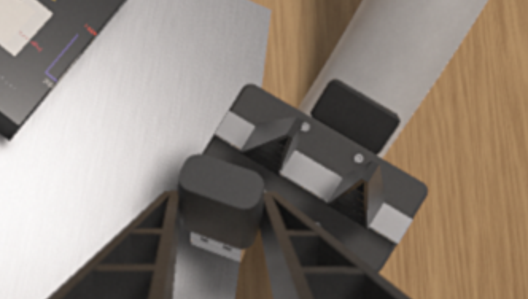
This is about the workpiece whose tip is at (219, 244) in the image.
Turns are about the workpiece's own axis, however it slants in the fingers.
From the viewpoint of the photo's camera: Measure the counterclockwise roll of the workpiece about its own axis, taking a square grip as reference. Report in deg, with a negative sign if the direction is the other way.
-21
